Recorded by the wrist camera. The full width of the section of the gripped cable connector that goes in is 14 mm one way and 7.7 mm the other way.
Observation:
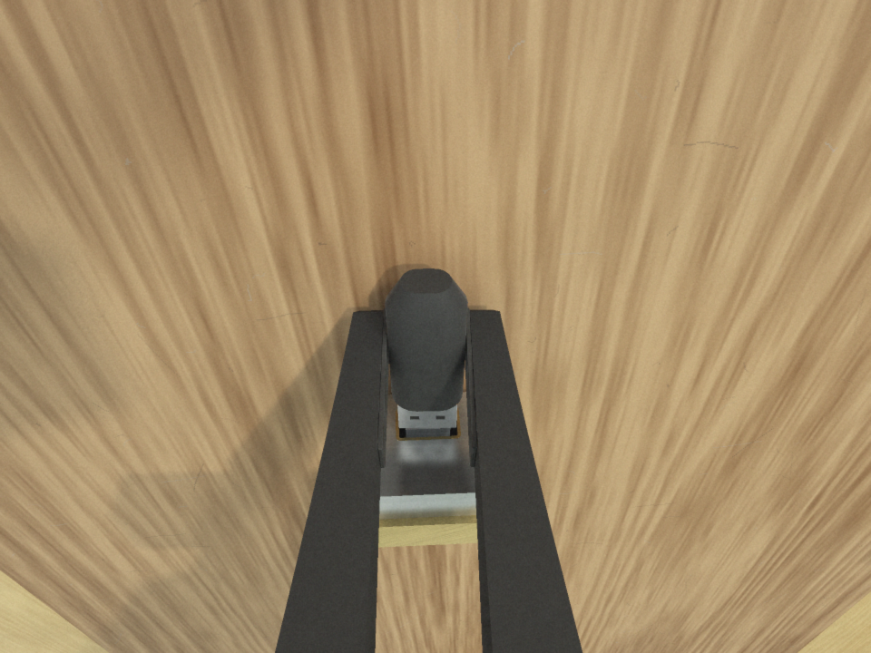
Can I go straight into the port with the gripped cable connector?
Yes. It's lined up and straight, so slide it straight in.

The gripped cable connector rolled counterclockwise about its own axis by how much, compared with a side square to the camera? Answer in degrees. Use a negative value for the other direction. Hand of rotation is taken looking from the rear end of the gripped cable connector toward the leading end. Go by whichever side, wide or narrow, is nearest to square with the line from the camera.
0
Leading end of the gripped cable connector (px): (427, 415)
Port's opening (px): (427, 423)
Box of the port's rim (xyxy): [398, 408, 457, 438]
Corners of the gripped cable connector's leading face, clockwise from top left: (399, 403), (455, 402), (456, 428), (399, 428)
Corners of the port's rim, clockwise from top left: (398, 410), (455, 408), (457, 435), (399, 438)
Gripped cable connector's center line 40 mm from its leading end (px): (426, 300)
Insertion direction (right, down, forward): [0.00, 0.69, 0.73]
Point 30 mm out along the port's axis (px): (427, 343)
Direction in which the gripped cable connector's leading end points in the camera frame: [0.00, 0.69, 0.73]
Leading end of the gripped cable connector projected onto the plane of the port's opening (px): (427, 422)
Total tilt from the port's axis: 0°
